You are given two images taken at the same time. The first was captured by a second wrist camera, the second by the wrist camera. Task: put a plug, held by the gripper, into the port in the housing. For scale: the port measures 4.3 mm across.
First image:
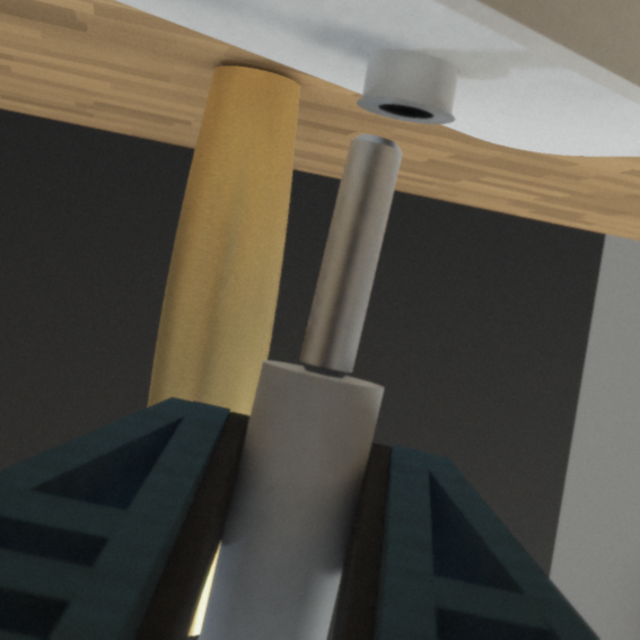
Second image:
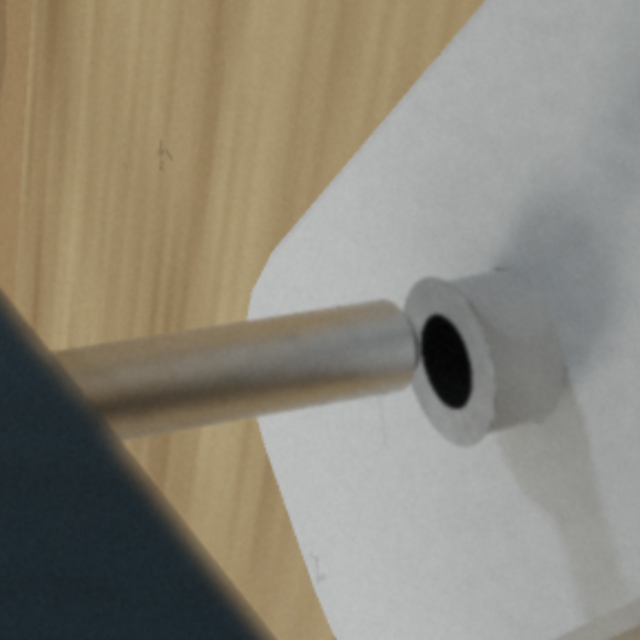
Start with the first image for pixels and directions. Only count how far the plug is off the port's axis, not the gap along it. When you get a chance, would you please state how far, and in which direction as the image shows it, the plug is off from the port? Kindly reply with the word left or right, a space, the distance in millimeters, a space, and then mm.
left 2 mm

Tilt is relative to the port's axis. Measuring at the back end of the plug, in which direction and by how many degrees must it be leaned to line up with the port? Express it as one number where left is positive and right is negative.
-3.6°

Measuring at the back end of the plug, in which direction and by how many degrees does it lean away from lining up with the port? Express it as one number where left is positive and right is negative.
+3.6°
